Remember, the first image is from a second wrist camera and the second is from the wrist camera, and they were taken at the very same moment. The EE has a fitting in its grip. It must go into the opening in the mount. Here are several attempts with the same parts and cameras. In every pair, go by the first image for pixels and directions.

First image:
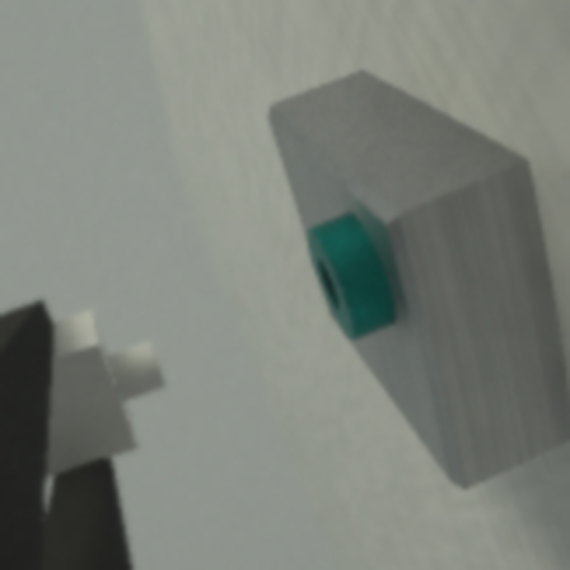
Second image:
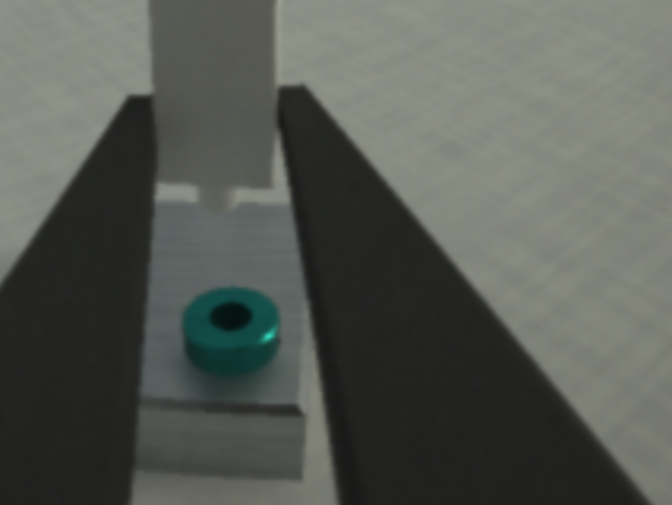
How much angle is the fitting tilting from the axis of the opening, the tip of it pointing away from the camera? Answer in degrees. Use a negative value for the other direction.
1.0

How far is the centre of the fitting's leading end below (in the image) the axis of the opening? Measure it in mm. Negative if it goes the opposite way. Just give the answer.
1.4

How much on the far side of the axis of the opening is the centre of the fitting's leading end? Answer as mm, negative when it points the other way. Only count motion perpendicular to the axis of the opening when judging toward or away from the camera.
-0.7
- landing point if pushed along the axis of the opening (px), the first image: (333, 295)

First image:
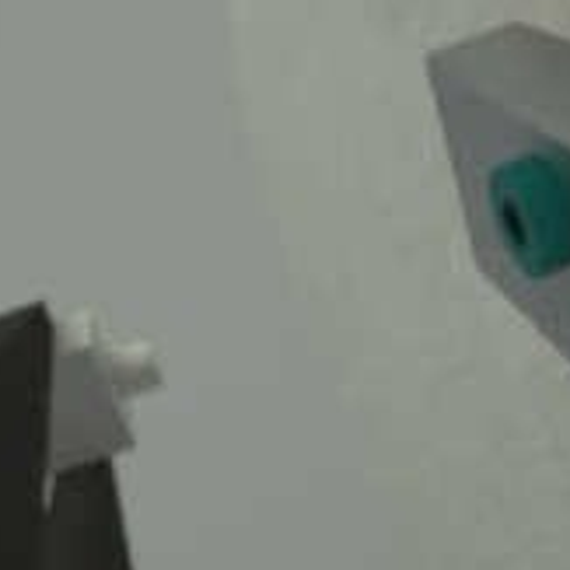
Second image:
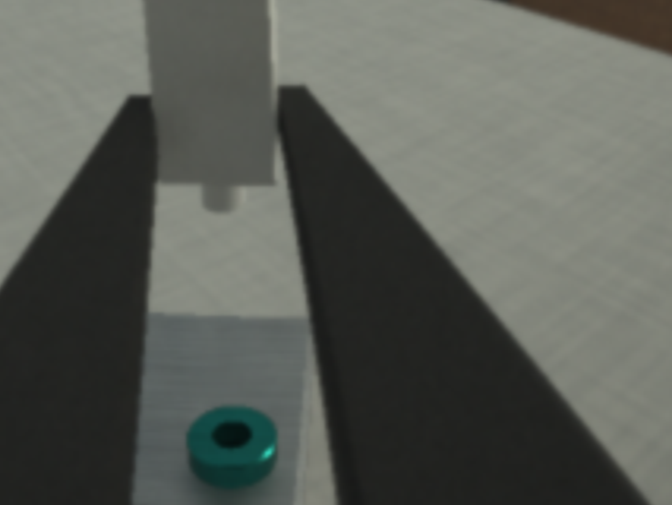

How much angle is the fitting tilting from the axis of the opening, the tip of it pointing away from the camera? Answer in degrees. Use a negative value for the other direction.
0.0

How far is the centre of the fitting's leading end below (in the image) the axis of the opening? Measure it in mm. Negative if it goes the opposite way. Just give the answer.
0.0

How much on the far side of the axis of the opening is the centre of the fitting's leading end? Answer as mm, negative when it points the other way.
0.0
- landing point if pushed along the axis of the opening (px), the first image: (513, 224)
